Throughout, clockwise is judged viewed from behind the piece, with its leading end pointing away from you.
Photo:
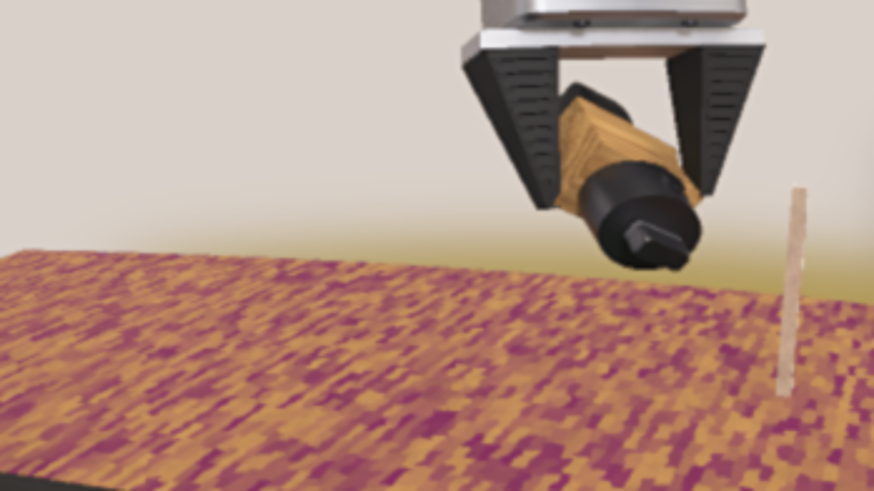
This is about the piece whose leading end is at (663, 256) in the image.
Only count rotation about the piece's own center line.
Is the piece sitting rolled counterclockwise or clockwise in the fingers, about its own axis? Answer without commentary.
counterclockwise
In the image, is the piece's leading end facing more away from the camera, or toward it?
toward
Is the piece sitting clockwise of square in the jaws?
no
